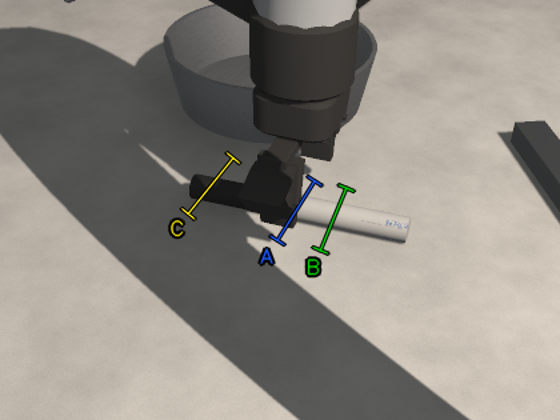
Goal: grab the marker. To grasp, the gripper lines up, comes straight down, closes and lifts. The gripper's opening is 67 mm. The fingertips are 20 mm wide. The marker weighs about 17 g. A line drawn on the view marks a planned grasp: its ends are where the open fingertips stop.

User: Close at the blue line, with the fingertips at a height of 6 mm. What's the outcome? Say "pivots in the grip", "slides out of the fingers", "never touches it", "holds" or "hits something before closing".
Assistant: holds
